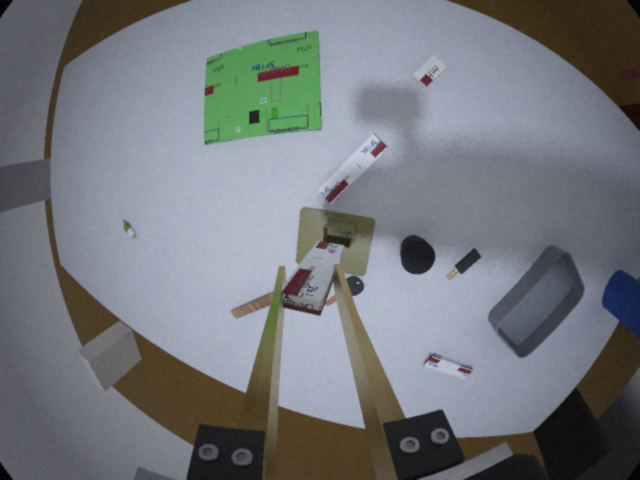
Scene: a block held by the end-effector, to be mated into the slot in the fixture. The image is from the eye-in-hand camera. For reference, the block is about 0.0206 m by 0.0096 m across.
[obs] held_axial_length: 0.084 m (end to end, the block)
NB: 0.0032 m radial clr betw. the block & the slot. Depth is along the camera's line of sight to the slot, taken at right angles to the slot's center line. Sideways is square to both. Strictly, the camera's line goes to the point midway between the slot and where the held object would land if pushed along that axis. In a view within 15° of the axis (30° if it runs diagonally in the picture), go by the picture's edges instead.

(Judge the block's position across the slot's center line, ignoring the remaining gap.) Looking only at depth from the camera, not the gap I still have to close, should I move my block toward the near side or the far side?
Toward the far side.

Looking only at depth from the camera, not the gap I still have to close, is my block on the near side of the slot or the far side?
It's on the near side.

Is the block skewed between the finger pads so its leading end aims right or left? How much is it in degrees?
right, 16°

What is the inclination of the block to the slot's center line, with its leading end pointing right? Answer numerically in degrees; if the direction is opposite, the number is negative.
0
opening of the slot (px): (337, 237)
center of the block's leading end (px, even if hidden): (330, 248)
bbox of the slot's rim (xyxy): [322, 227, 352, 247]
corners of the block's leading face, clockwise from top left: (319, 241), (343, 246), (341, 255), (318, 251)
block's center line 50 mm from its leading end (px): (315, 274)
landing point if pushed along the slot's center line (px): (338, 233)
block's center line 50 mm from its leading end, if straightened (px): (315, 275)
